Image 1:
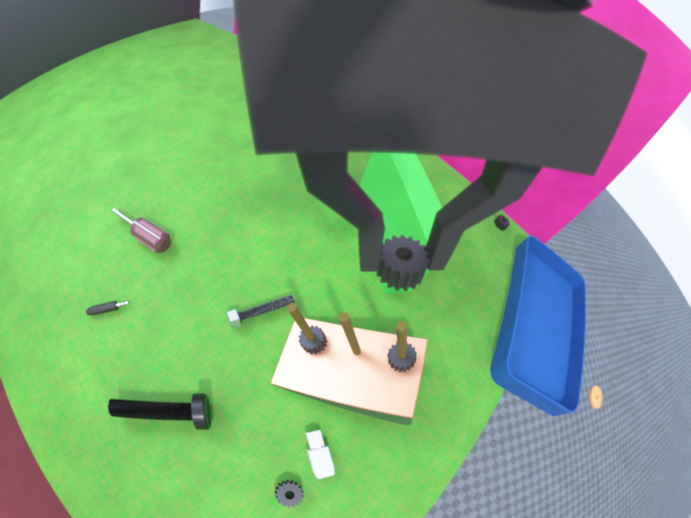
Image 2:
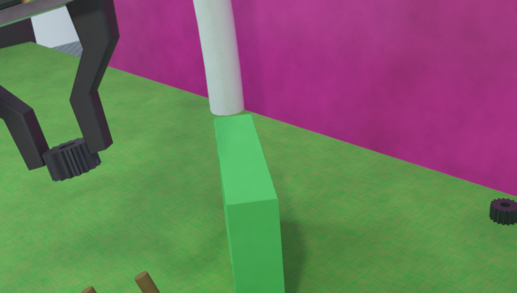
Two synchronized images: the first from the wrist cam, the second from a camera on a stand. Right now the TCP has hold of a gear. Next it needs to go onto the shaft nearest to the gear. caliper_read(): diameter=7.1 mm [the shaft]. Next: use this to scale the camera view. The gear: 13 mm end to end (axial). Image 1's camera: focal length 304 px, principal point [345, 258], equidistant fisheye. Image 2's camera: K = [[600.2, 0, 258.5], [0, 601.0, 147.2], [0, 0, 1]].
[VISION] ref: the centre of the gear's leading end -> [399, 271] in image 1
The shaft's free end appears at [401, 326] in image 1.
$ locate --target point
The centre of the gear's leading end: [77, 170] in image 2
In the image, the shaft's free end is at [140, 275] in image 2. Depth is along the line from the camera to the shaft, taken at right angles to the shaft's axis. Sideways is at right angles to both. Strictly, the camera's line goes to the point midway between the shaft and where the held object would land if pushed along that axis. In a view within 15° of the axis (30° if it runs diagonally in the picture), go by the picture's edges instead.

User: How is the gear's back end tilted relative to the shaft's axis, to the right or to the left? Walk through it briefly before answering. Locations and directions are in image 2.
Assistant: Leading end at [77, 170]
10 mm back along its center line: [69, 150]
If it were straight, that would be at [65, 152]
The difference has a component of 3.8 px to the right
At about 2.28 px/mm, that's 3.8 / 2.28 = 1.7 mm
Its back end leans asin(1.7 / 10) = 10° that way, so its leading end points to the left
Answer: right
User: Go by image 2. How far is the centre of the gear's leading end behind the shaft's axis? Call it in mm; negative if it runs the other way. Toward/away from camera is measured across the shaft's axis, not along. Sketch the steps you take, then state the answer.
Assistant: Image 2: leading end at [77, 170], shaft at [140, 275]
Image 1: leading end at [399, 271], shaft at [401, 326]
Let g be the gap along the axis, d the offset away from image 2's camera, and s the offset to the right in image 2
s ≈ 0.5 mm
In image 2 it looks 55.8 mm out along the axis: 0.95 g + 0.31 d = 55.8
In image 1 it looks 25.8 mm out along the axis: 0.43 g + 0.74 d + 0.52 s = 25.8
Solving: g = 58.6 mm, d = 0.5 mm
Answer: +0.5
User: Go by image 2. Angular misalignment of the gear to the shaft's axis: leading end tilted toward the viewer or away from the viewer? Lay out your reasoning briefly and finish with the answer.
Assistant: If it were straight, the gear would be seen about 83° from end-on
It's seen about 78° from end-on
Its back end leans 83 - 78 = 5° toward the viewer, so its leading end points away from the viewer
Answer: away
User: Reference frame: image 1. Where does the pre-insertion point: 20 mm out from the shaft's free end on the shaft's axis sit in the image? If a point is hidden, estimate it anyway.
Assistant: [401, 311]
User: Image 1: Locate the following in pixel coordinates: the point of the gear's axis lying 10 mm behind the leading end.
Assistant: [403, 257]
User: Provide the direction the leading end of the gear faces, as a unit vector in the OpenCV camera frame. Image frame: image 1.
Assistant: [-0.02, 0.63, 0.77]
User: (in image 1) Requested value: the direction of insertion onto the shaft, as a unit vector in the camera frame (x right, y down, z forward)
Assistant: [0.17, 0.61, 0.77]
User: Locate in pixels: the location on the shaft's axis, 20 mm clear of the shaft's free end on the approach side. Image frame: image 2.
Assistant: [119, 241]
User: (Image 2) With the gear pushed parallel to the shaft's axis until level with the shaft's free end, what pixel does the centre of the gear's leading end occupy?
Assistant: [141, 274]
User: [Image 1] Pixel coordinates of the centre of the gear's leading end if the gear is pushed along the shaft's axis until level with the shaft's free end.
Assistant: [401, 325]
